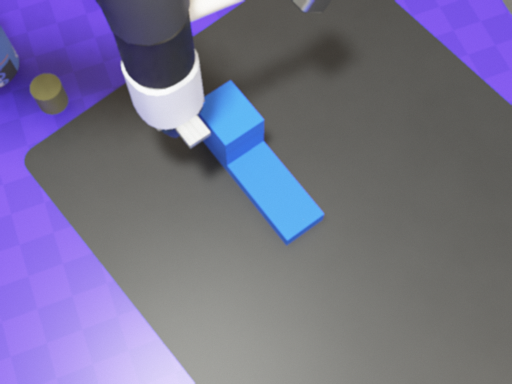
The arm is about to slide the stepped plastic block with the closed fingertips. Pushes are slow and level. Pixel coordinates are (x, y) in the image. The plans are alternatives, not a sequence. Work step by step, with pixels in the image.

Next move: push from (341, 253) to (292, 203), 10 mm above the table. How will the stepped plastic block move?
Center of mass: (244, 148)
The line of the push goes through the center of mass.
That leaves almost no lever to turn it.
Answer: It slides along with almost no turn.

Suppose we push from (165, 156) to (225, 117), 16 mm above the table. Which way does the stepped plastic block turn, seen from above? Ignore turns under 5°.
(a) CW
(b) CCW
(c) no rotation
Center of mass: (244, 148)
Looking along the push, its line passes 38 mm left of the center of mass.
Pushing on the left turns it clockwise.
Answer: a

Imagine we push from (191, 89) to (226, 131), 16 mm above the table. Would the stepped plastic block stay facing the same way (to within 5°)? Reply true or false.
Center of mass: (244, 148)
Looking along the push, its line passes 1 mm right of the center of mass.
That leaves almost no lever to turn it.
Answer: true
